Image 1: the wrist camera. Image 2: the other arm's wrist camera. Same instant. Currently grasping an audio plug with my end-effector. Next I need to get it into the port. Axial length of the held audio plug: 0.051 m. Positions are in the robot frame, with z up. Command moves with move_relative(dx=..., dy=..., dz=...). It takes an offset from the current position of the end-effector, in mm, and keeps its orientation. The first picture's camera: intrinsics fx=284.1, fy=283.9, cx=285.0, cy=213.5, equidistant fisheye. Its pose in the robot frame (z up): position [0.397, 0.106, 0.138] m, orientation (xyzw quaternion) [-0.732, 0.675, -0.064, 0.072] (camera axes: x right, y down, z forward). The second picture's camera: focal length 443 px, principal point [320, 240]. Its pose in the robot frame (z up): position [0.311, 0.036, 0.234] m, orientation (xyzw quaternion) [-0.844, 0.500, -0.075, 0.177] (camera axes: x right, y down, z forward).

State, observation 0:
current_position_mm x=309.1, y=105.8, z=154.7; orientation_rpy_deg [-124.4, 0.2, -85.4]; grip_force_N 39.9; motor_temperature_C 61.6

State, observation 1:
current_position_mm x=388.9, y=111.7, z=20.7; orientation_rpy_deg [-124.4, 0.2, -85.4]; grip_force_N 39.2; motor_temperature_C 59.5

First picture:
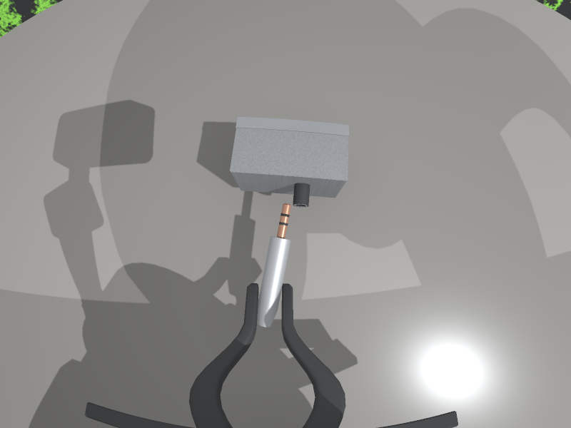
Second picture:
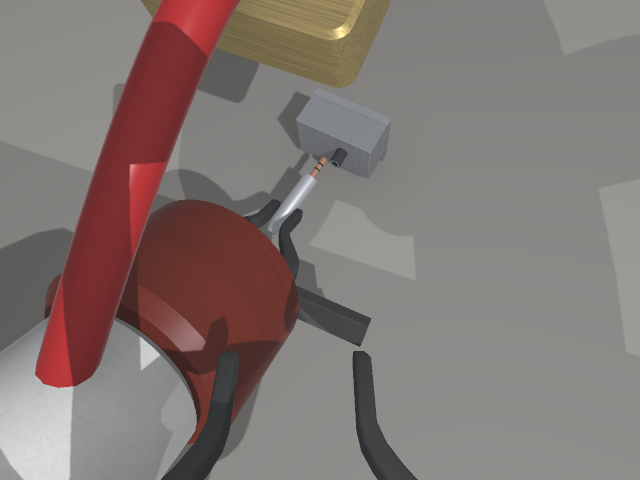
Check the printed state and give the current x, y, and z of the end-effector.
x=388.9, y=111.7, z=20.7
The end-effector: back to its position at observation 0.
move_relative(dx=-79.8, dy=-5.9, dz=134.0)
